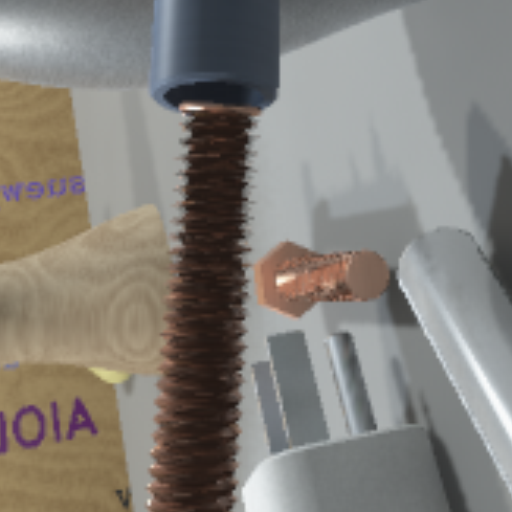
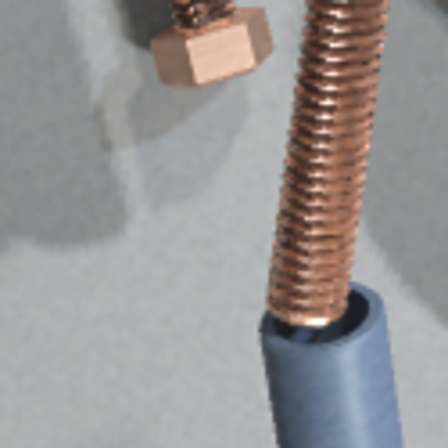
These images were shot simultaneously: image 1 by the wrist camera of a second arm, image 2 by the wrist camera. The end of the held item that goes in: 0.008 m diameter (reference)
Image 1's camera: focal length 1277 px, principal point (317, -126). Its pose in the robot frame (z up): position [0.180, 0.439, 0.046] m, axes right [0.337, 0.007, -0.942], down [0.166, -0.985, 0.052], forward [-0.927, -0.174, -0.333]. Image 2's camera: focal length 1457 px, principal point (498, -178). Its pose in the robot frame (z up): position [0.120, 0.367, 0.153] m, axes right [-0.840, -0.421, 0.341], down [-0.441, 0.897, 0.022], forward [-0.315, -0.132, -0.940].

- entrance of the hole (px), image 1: (213, 98)
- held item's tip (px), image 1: (221, 105)
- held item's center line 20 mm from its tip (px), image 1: (204, 333)
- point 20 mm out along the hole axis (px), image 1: (204, 321)
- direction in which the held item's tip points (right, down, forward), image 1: [0.06, -0.97, 0.23]
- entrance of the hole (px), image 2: (321, 314)
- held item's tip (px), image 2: (305, 306)
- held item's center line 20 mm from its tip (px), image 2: (333, 107)
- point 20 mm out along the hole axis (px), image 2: (293, 125)
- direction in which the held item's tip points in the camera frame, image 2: [-0.15, 0.98, 0.16]
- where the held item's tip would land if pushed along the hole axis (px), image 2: (306, 316)
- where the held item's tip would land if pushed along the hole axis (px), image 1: (221, 94)
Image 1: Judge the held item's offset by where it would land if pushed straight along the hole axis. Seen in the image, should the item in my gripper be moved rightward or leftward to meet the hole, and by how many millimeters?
Leftward, 1 mm
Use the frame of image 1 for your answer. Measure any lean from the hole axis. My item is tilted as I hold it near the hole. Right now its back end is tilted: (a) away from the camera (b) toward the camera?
a
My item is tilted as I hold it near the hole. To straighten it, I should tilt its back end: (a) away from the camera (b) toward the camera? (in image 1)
b
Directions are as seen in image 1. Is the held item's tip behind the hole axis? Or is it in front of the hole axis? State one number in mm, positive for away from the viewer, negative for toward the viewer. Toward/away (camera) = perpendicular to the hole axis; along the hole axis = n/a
-1
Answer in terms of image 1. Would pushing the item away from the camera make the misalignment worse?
No
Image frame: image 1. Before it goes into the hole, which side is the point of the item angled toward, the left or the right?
It's angled toward the right.
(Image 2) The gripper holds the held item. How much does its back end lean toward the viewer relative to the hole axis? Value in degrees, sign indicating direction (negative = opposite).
-4
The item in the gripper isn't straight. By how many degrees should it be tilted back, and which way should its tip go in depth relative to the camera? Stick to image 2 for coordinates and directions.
4°, tip away from the camera
